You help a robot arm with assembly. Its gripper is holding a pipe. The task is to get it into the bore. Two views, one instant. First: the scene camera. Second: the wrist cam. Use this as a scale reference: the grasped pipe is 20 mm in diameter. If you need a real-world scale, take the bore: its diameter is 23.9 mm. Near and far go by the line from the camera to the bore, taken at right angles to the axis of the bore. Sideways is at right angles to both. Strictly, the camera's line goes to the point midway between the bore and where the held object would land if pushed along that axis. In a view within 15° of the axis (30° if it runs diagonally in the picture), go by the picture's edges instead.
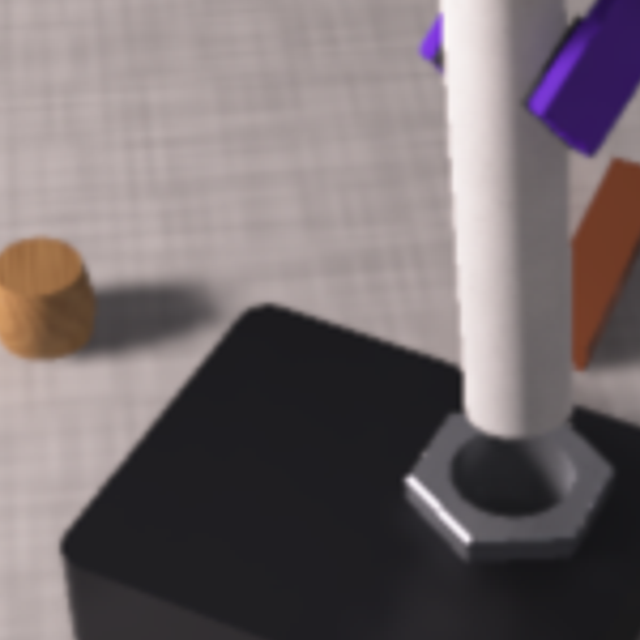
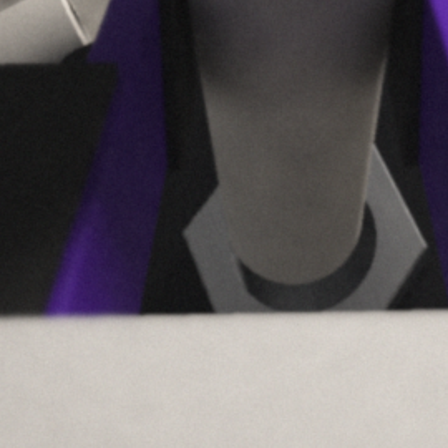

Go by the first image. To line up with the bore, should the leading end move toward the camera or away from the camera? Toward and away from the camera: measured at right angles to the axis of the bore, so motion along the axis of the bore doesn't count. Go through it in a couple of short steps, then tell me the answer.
The first image: leading end at x=519, y=404, bore at x=511, y=472
The second image: leading end at x=293, y=216, bore at x=302, y=238
Let g be the gap along the axis, d the offset away from the first image's camera, and s the offset to the right in the first image
s ≈ 0.6 mm
In the first image it looks 12.8 mm out along the axis: 0.7 g + 0.71 d = 12.8
In the second image it looks 3.5 mm out along the axis: 0.33 g - 0.88 d - 0.35 s = 3.5
Solving: g = 16.3 mm, d = 1.9 mm
=> toward
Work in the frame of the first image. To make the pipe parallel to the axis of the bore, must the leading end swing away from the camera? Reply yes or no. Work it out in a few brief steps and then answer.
If it were straight, the pipe would be seen about 46° from end-on
It's seen about 52° from end-on
Its top leans 52 - 46 = 6° away from the camera, so its leading end points toward the camera
=> yes
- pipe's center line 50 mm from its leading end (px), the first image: x=510, y=172
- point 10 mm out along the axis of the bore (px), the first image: x=514, y=435
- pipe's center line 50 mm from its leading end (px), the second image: x=292, y=73
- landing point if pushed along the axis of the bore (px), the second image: x=308, y=249
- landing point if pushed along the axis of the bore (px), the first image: x=514, y=465
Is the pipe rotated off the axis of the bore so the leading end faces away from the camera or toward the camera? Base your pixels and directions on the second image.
away
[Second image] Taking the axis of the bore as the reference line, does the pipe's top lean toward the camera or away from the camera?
toward
